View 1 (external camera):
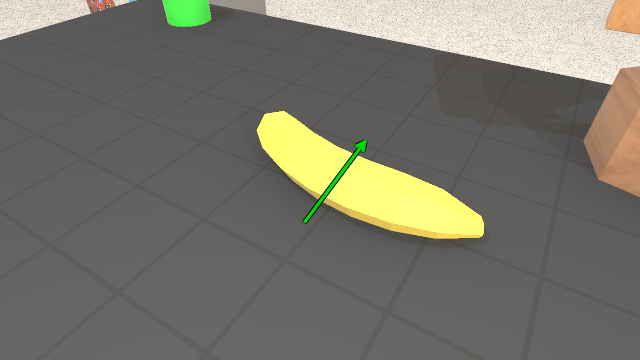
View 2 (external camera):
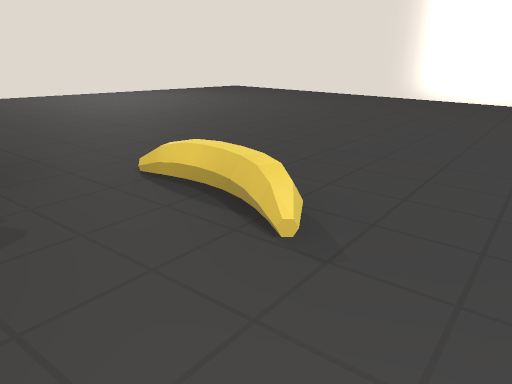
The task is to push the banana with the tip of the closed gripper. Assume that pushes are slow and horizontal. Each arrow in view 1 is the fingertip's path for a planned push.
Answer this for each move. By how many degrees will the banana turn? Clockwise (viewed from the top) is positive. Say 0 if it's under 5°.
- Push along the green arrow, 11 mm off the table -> -42
